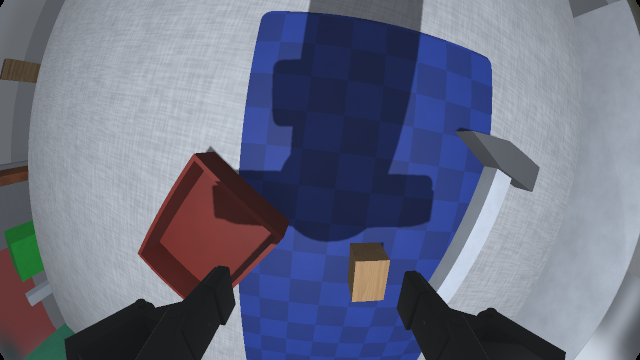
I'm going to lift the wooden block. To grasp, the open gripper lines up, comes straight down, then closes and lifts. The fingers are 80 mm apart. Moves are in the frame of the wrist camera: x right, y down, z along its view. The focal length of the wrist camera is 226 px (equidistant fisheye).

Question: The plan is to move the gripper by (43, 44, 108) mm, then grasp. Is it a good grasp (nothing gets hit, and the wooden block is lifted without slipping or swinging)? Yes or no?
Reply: Yes

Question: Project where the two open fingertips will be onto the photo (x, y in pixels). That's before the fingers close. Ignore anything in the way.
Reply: (321, 279) and (400, 276)

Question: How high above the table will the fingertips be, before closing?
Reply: 16 mm

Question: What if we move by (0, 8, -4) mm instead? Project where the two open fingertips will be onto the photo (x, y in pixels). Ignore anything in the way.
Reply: (231, 305) and (401, 309)

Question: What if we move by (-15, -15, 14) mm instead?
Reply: (214, 247) and (366, 255)
